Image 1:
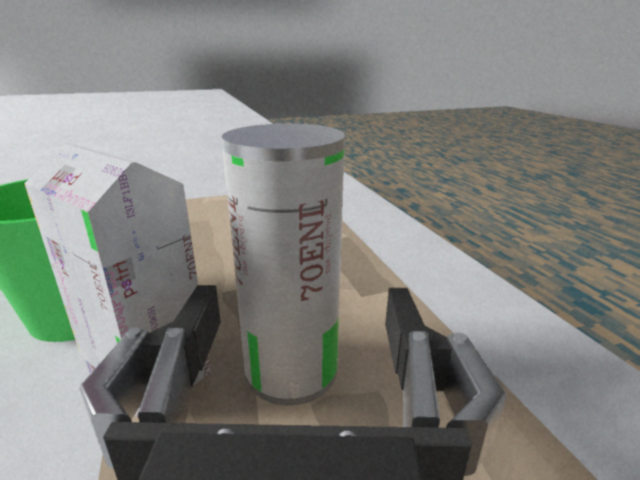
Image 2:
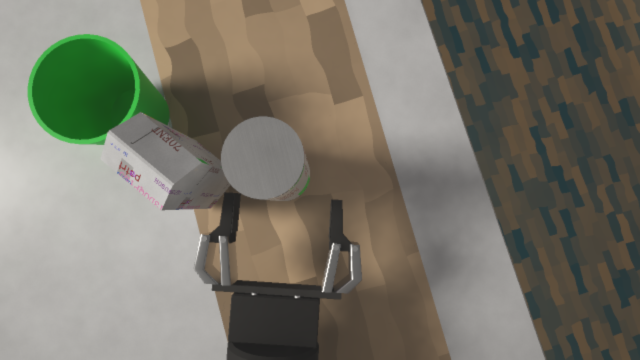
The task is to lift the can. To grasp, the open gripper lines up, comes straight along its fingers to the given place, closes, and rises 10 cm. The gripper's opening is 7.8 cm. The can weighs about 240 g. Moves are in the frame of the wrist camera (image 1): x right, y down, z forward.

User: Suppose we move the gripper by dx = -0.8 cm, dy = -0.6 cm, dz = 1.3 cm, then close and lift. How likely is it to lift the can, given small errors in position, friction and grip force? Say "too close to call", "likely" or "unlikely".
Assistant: likely

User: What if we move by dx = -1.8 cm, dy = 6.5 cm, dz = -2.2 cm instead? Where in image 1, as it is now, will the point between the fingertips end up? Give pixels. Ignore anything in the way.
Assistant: (256, 472)

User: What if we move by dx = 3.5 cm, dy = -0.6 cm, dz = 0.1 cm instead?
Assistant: (377, 292)

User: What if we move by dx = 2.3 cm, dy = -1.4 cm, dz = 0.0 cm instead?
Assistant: (351, 274)

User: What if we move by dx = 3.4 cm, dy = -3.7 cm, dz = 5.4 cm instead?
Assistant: (363, 229)
